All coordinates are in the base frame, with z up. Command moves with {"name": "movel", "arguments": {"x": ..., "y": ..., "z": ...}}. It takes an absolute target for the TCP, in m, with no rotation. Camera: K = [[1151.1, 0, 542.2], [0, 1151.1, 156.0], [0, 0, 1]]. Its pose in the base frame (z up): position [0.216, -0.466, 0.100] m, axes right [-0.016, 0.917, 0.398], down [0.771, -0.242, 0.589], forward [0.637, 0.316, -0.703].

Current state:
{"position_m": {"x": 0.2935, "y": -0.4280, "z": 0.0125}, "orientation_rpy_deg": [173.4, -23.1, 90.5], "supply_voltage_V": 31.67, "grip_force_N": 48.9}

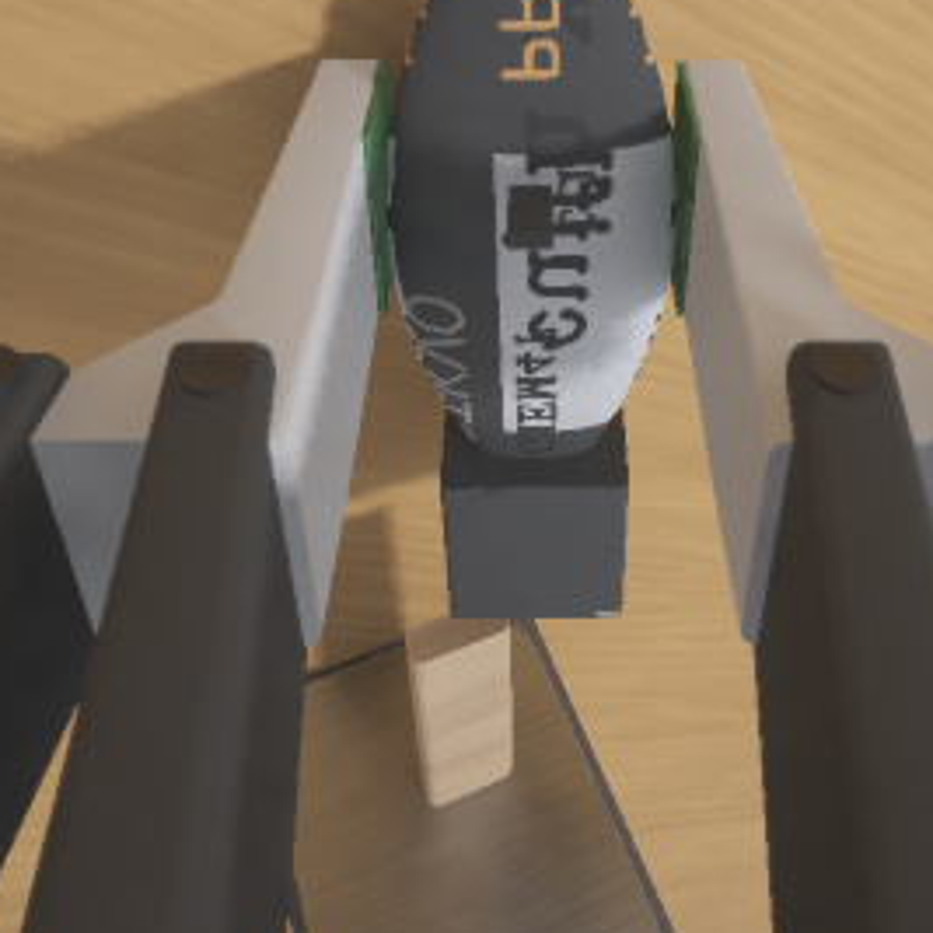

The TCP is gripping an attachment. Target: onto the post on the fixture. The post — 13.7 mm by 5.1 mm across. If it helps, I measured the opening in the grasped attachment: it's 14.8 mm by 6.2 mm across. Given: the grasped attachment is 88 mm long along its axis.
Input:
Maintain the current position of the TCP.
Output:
{"name": "movel", "arguments": {"x": 0.2935, "y": -0.4280, "z": 0.0125}}
